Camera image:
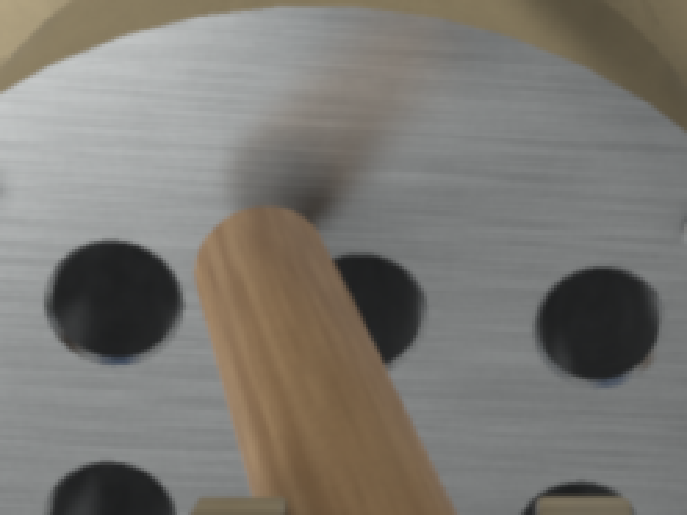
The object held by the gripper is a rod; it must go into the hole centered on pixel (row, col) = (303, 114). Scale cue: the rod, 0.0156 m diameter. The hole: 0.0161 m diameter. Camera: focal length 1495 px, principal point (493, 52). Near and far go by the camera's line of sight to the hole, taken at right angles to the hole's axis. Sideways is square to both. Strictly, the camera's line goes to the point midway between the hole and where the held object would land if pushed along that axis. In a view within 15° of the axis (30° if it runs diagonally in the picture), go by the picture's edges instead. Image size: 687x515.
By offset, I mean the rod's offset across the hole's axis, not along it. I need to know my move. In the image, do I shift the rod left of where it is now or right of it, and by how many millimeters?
Left of it, 15.0 mm
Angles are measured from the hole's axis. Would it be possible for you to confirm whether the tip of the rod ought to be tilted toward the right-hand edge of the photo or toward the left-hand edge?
It ought to be tilted toward the right-hand edge.
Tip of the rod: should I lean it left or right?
Right.
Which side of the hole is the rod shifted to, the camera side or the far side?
The camera side, 16.8 mm.
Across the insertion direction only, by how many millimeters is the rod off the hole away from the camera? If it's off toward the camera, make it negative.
-16.8 mm
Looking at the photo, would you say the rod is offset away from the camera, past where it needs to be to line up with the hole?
No
